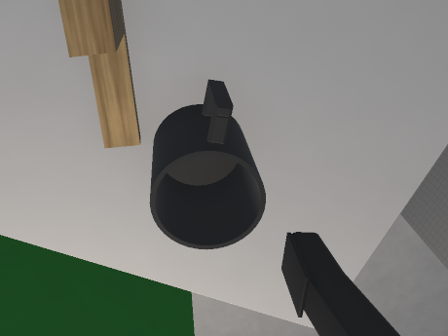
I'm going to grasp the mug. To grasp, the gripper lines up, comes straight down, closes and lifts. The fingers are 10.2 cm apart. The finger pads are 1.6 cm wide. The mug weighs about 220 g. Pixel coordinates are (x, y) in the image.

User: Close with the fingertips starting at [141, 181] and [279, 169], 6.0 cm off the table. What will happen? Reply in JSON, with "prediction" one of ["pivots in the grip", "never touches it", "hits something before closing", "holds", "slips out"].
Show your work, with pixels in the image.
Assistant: Way in: clear.
The fingers overlap it by 2.8 cm from their tips.
Width at the pads: 7.8 cm
Once gripped, the pads press on it head-on.
Weight: about 220 g
Center of mass: [203, 160], 0.1 cm horizontally from the middle of where it's gripped
The pads can hold that.
Answer: {"prediction": "holds"}
